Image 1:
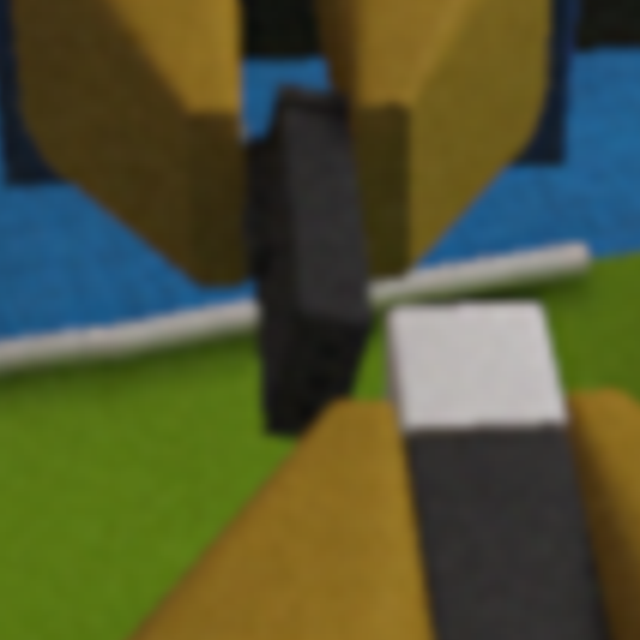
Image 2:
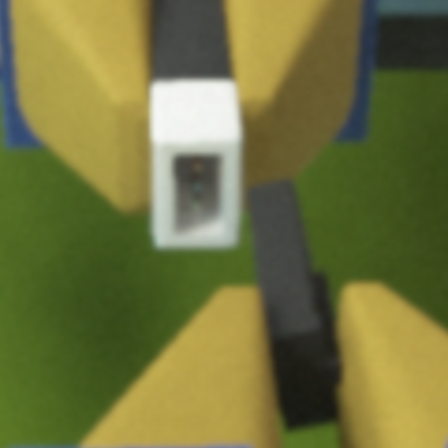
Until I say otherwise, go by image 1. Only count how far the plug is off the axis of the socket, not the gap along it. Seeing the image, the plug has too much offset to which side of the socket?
The left
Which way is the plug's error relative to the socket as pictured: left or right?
Left
